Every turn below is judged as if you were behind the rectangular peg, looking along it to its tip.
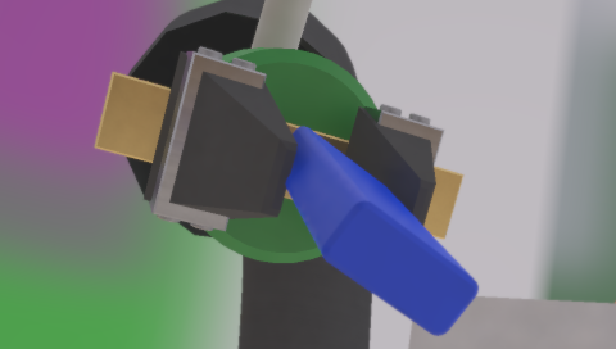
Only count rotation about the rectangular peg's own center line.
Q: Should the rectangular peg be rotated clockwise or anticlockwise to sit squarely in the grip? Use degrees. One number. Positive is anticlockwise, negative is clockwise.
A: -21
